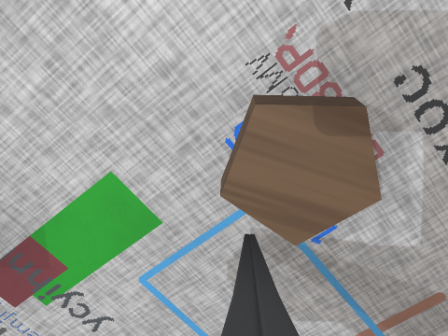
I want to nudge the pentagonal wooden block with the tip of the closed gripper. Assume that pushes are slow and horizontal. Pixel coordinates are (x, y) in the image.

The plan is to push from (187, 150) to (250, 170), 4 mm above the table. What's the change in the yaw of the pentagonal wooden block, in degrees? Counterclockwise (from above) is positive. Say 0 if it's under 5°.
12
